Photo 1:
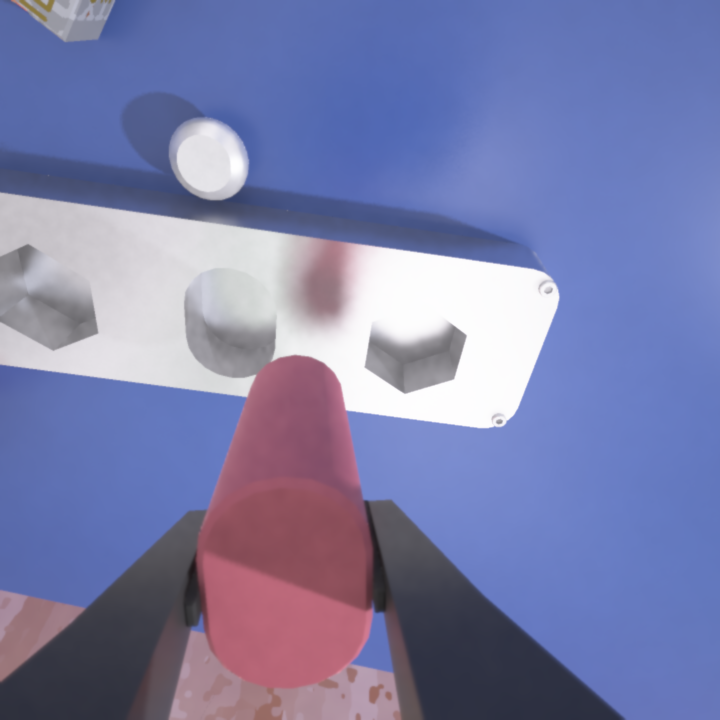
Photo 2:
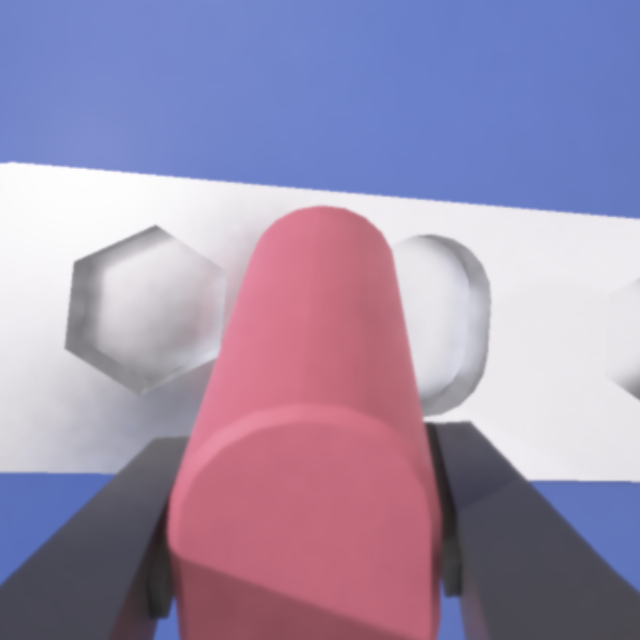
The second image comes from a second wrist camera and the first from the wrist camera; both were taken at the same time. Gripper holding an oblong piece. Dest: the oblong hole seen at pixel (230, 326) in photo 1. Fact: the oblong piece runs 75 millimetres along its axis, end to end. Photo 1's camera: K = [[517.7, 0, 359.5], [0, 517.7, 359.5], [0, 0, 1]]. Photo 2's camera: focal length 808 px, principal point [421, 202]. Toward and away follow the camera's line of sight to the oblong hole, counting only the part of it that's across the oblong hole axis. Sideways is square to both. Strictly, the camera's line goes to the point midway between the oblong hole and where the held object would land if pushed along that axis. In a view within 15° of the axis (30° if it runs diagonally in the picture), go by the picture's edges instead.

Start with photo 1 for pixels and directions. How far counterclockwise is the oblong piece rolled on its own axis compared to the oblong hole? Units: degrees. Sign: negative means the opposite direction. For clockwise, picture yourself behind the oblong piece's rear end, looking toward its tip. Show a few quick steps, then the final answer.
Across its tip, its midline runs from [254, 420] to [339, 416]
Matched to the oblong hole, that would run from [255, 415] to [339, 421]
So it's rolled about 8° counterclockwise
=> +8

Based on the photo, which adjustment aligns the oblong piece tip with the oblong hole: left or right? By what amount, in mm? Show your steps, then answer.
Tip at [297, 418], oblong hole at [230, 326]
Gap along the axis ≈ 37.2 mm
Pushed straight in, it lands at [312, 351]
Its miss has a component of 85.4 px right
Scale that way ≈ 2.86 px/mm
Offset = 85.4 / 2.86 = 29.9 mm
=> Left, 29.9 mm

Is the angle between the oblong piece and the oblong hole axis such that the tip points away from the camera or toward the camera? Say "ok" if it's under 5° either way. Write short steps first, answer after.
If it were straight, the oblong piece would be seen about 41° from end-on
It's seen about 22° from end-on
Its rear end leans 41 - 22 = 19° toward the camera, so its tip points away from the camera
=> Away

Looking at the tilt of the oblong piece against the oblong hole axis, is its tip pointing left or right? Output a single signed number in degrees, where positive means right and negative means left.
-1

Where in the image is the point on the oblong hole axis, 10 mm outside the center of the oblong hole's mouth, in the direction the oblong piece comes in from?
[223, 341]

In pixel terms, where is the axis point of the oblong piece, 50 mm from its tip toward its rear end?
[292, 508]

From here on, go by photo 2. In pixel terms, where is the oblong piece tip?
[324, 303]

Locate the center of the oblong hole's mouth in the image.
[427, 325]

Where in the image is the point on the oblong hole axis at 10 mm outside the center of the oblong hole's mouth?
[437, 328]

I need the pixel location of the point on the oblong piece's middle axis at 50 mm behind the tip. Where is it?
[316, 448]

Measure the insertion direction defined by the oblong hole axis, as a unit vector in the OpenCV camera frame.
[-0.22, 0.06, 0.97]

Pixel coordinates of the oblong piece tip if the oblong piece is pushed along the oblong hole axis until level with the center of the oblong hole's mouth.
[308, 293]

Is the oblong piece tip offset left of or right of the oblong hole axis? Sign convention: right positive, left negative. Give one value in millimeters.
-28.8

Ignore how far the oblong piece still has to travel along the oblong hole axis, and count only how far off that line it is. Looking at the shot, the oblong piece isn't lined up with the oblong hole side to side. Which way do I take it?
Right
